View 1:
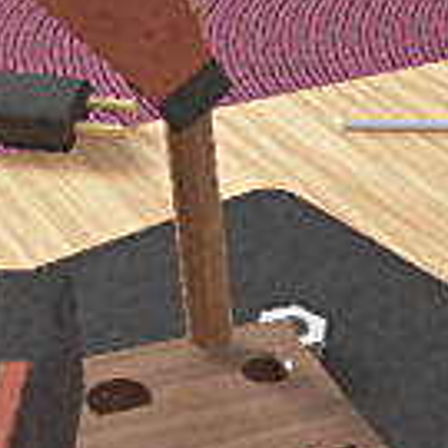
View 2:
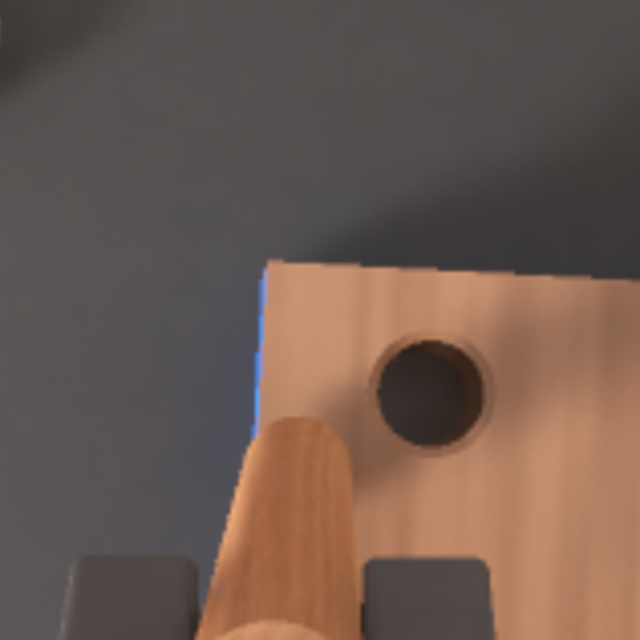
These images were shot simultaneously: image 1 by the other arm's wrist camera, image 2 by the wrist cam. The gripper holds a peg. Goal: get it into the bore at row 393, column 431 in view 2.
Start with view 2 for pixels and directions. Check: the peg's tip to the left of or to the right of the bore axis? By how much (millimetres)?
left, 11.7 mm
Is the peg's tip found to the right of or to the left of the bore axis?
left
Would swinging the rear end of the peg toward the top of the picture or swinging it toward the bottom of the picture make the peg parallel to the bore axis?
up
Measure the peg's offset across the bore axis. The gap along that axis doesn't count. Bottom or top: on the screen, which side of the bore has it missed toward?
bottom
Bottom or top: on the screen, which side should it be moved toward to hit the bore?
top
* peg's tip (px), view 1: [210, 334]
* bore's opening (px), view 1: [264, 366]
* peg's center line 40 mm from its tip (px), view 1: [192, 167]
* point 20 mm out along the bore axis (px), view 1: [270, 282]
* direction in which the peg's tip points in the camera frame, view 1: [0.06, 0.86, 0.50]
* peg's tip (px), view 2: [297, 469]
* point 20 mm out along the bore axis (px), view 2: [443, 389]
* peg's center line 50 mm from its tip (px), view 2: [284, 601]
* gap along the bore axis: 2.2 mm
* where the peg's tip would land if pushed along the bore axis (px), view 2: [298, 468]
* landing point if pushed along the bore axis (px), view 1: [210, 343]
